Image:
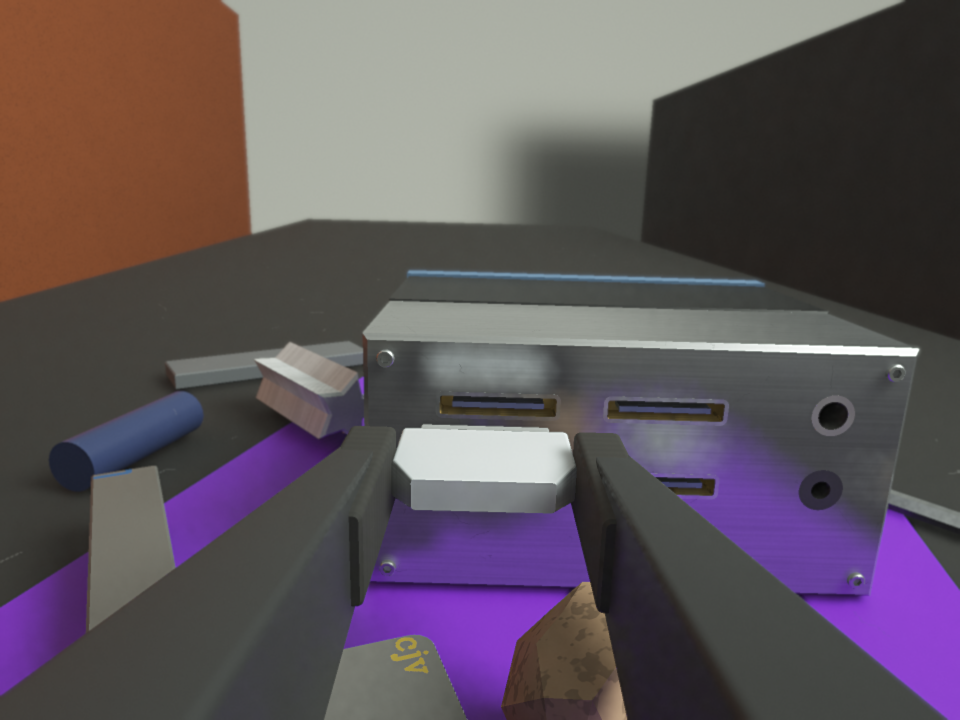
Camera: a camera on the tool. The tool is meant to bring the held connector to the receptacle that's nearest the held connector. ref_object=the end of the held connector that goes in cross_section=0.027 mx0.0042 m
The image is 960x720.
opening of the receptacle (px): (498, 406)
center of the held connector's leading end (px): (484, 435)
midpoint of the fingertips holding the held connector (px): (484, 465)
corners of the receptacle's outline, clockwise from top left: (439, 395), (557, 398), (555, 417), (439, 414)
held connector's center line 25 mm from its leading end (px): (483, 487)
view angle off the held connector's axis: 22°
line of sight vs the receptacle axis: 19°
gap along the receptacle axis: 15.2 mm
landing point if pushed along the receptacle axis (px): (485, 411)
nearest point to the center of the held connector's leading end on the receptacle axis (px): (498, 429)
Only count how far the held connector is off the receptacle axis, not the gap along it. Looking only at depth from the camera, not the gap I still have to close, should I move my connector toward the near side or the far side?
Toward the near side.
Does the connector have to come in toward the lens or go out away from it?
in
